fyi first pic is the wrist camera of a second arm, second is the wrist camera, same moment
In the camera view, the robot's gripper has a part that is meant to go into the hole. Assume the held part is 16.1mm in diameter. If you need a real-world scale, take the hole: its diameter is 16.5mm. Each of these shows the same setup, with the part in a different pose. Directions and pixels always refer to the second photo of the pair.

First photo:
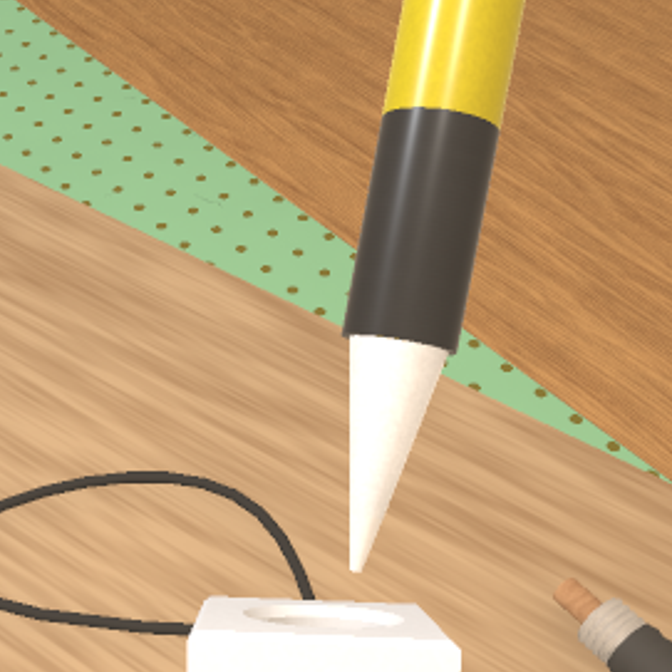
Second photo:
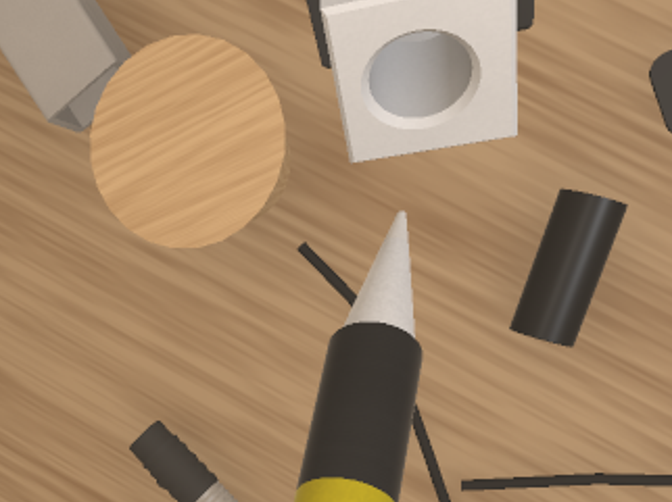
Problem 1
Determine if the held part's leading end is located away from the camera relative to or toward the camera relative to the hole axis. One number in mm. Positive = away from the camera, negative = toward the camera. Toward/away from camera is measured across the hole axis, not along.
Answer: 26

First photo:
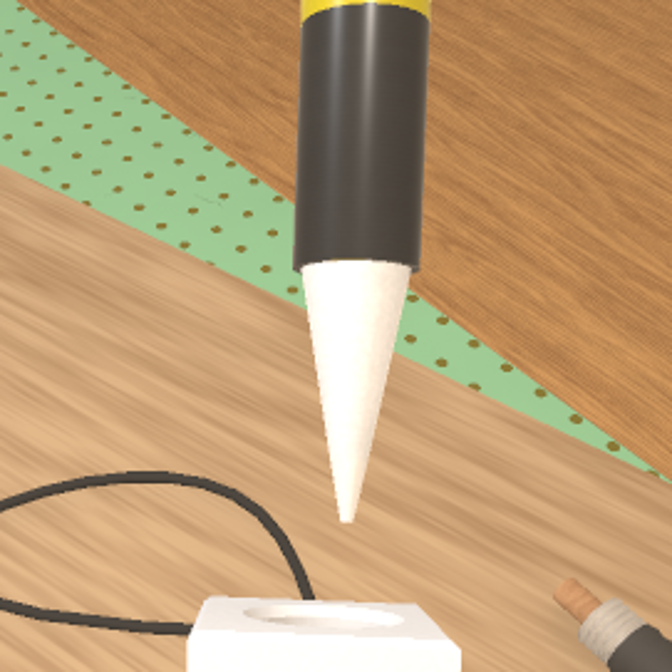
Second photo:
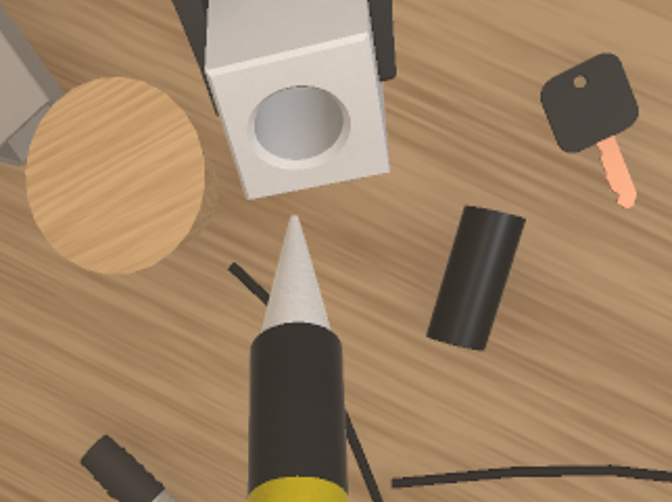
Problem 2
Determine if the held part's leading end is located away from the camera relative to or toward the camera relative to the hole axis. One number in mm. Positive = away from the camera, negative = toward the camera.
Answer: 12
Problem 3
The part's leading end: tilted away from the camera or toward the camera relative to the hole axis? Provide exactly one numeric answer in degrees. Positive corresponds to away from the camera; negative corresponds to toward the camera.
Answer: 0

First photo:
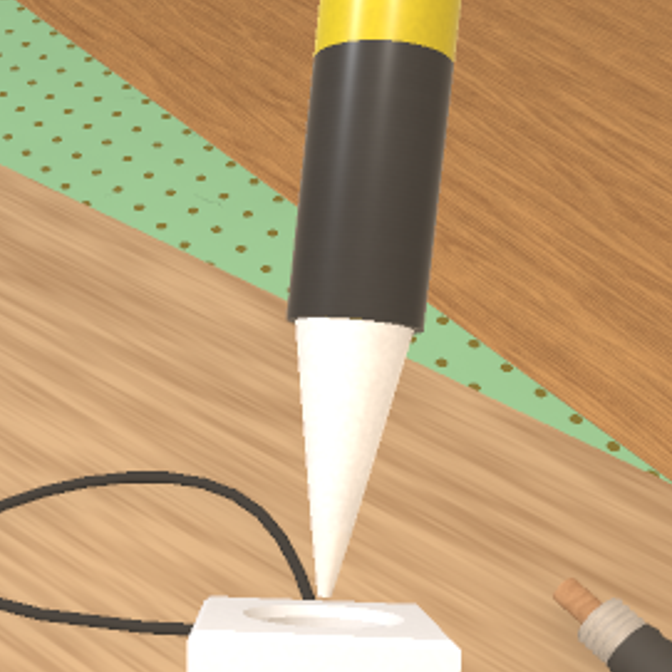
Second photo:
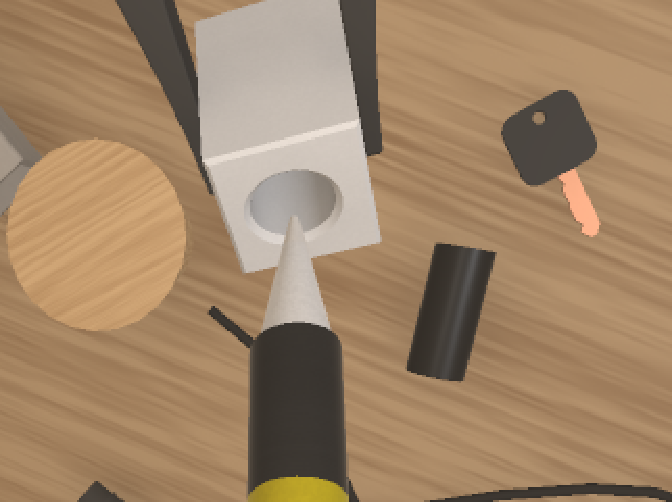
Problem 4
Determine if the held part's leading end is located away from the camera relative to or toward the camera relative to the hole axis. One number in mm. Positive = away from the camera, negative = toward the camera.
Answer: 0
